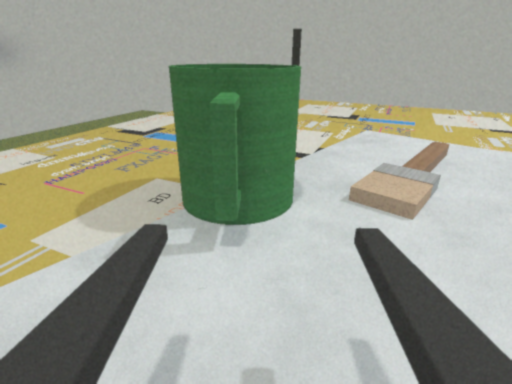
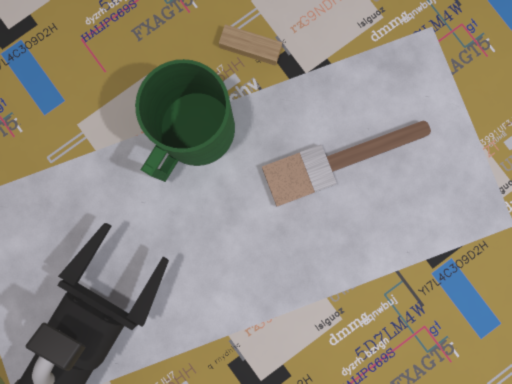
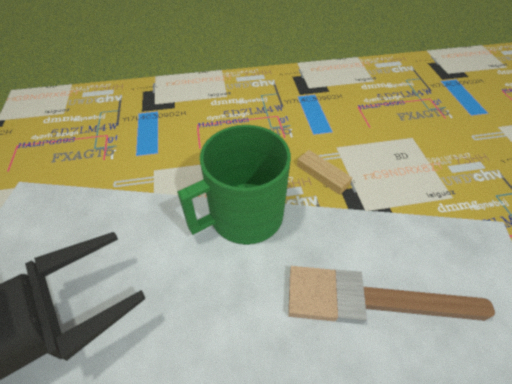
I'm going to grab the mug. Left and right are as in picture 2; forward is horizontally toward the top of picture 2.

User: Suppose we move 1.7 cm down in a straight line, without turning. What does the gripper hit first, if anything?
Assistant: Nothing
